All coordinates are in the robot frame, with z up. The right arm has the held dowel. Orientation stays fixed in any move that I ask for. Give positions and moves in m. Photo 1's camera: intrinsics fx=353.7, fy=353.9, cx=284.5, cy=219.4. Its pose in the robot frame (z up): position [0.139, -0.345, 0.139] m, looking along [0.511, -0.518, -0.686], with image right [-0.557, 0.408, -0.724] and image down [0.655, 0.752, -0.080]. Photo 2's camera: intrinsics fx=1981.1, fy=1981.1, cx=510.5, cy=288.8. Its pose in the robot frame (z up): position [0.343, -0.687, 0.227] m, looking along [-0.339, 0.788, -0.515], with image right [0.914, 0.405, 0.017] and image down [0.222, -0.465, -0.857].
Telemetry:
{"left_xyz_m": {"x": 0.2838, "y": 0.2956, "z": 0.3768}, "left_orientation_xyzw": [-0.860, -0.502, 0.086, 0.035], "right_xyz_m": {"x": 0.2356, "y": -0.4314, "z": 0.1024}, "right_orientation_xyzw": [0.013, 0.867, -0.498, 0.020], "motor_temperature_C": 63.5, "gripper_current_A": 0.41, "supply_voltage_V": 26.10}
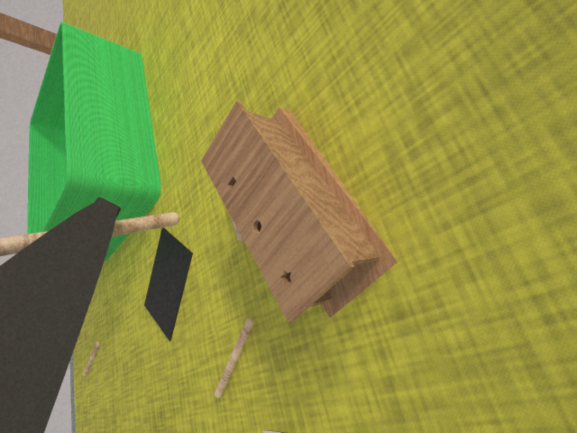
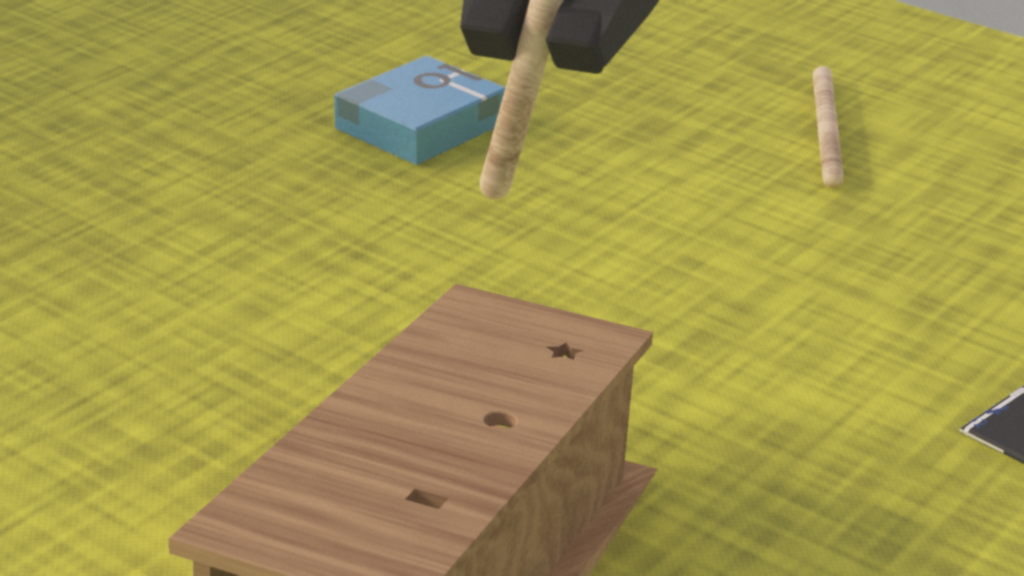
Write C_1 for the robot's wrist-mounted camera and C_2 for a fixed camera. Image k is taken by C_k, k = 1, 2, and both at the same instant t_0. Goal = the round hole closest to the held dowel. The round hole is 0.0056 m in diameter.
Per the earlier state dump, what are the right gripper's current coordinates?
{"x": 0.2356, "y": -0.4314, "z": 0.1024}

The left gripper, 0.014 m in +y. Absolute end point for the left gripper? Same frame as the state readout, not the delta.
{"x": 0.2838, "y": 0.3096, "z": 0.3768}

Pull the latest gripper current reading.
0.41 A
